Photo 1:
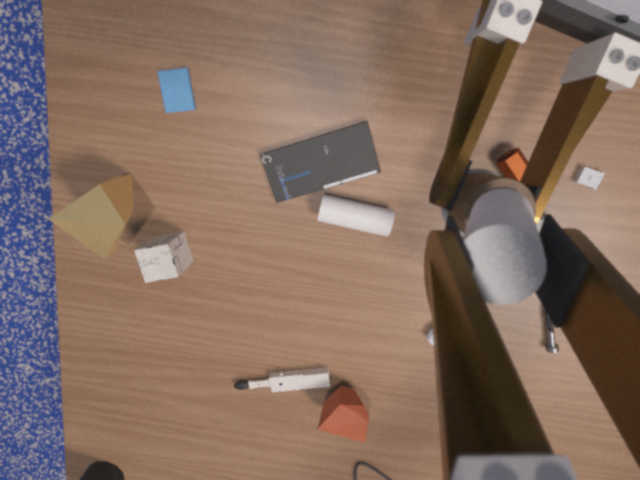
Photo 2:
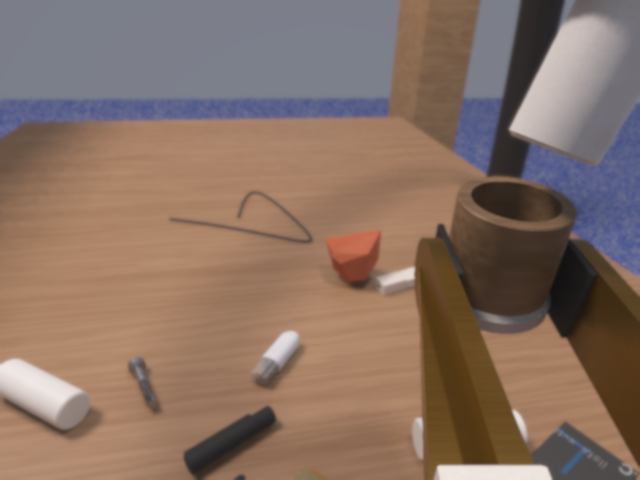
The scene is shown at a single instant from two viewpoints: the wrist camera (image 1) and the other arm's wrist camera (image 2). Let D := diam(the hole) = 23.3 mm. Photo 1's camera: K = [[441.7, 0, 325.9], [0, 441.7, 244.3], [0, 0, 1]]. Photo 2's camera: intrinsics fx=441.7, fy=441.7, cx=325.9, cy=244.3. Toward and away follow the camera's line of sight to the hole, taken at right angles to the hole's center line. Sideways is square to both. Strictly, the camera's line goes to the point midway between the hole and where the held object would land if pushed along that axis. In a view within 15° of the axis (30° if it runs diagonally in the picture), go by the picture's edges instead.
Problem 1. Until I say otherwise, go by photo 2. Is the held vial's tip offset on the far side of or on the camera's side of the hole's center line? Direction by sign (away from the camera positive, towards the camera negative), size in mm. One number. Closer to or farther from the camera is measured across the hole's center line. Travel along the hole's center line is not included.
+2.7
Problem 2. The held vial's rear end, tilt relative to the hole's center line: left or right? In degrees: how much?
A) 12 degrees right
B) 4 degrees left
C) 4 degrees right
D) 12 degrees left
A
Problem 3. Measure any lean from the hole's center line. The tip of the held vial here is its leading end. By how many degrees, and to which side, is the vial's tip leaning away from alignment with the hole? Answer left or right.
12 degrees, left
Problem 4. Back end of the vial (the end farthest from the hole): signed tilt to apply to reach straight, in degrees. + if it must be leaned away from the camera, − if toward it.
-18°
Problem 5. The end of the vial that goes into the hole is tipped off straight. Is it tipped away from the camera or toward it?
toward
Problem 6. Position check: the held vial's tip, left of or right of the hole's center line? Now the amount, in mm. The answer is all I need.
4.7 mm right
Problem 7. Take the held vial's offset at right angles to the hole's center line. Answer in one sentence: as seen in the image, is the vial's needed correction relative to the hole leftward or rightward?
Its needed correction is leftward.
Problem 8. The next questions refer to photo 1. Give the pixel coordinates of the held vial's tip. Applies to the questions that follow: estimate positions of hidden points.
(501, 216)
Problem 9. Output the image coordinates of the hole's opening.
(500, 214)
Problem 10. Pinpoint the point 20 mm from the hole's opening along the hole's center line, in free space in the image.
(520, 223)
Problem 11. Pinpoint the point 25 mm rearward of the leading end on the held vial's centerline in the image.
(500, 232)
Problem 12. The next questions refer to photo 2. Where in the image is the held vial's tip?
(550, 150)
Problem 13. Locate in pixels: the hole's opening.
(515, 200)
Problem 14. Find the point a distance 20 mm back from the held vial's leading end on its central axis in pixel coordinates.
(595, 69)
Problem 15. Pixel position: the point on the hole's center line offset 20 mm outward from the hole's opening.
(535, 127)
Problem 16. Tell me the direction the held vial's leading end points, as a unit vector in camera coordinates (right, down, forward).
[-0.34, 0.87, 0.37]
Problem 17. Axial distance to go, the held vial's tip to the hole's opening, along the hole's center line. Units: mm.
14.0 mm
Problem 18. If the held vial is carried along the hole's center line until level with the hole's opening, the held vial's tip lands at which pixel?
(535, 199)
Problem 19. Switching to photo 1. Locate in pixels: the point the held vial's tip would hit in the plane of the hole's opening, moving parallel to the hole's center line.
(488, 210)
